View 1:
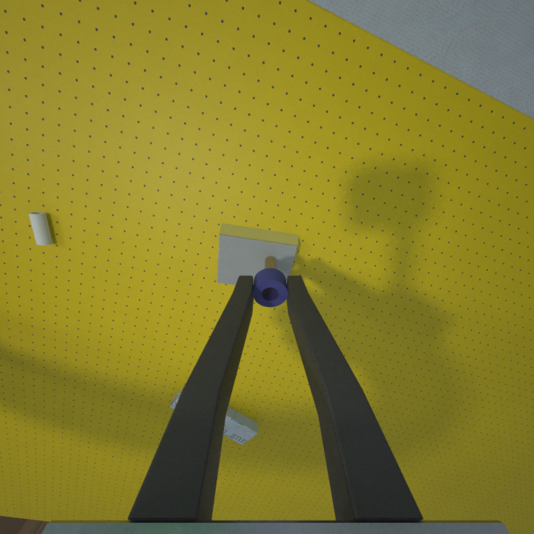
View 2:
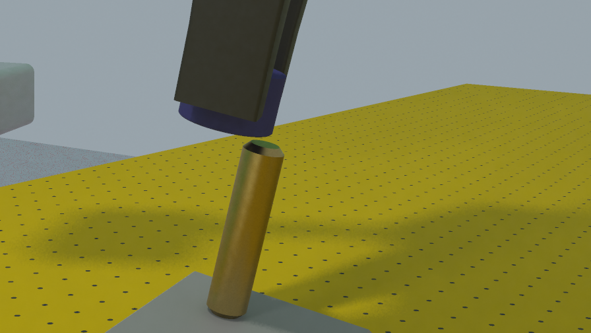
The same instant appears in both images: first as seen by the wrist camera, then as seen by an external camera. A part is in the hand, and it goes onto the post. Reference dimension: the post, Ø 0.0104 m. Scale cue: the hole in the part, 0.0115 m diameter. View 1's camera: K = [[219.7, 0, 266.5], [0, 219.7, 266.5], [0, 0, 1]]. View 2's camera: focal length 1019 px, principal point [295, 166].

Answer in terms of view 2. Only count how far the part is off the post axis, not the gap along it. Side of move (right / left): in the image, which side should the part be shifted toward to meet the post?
Right

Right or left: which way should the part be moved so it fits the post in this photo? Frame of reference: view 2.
right

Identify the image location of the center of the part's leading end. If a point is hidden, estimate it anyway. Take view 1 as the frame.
[269, 281]

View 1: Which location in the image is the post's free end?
[271, 290]

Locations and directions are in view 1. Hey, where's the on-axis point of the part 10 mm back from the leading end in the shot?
[270, 290]

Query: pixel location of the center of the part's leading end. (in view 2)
[225, 122]

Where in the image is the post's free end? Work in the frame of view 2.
[265, 144]

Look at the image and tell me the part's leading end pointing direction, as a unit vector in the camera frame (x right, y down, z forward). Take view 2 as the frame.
[-0.24, 0.94, 0.22]

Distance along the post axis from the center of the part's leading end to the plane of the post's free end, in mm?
2.9 mm

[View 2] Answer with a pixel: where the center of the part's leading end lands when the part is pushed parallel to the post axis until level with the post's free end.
[222, 134]

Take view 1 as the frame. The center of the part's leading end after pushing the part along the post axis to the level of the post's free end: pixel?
[269, 279]
